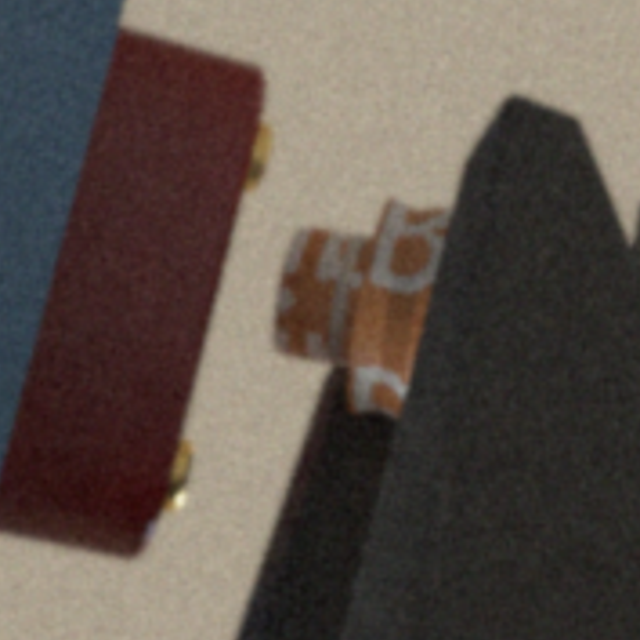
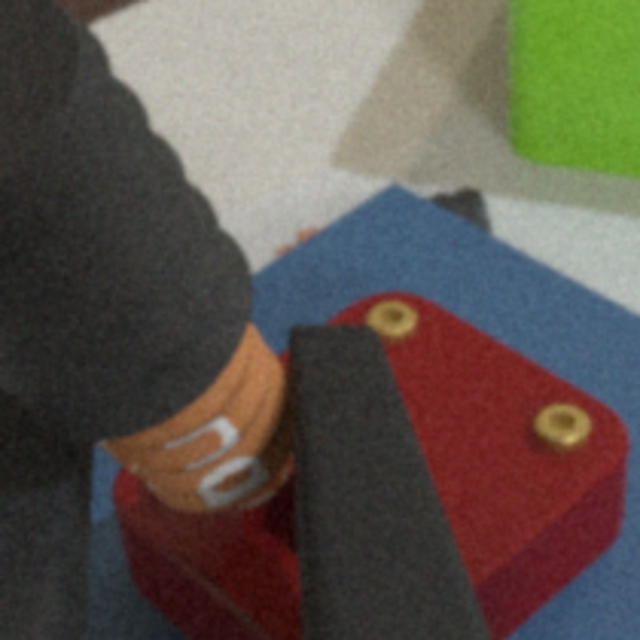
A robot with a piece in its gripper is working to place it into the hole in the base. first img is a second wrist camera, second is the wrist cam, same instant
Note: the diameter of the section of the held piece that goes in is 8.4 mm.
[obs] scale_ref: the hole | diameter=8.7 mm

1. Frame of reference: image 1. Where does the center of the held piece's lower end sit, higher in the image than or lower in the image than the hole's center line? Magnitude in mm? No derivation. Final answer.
higher, 2.9 mm
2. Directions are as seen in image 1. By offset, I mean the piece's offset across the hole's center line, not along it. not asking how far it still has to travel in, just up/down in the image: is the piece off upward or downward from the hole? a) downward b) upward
b
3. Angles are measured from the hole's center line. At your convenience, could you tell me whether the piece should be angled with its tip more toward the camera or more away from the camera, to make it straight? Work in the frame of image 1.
Toward
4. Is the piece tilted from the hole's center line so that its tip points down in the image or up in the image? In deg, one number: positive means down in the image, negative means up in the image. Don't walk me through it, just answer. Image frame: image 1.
4
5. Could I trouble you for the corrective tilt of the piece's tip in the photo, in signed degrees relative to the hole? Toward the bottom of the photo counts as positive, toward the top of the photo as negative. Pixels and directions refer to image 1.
-4°
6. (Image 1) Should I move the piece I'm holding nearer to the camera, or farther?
I should move it farther.
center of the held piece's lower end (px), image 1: (289, 289)
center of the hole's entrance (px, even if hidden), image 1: (192, 313)
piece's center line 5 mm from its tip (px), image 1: (366, 303)
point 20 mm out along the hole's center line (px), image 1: (484, 386)
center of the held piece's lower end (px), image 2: (246, 464)
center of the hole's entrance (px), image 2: (293, 512)
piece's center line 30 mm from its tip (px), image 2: (67, 248)
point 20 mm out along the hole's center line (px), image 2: (269, 330)
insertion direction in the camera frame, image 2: [0.10, 0.75, 0.66]
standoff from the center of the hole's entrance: 5.3 mm
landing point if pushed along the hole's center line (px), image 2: (253, 508)
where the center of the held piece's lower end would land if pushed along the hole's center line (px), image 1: (207, 268)
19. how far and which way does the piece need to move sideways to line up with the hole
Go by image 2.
3.2 mm right
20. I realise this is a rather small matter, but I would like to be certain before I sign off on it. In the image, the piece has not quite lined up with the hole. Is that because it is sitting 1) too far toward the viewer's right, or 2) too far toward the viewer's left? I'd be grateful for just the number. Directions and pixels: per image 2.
2
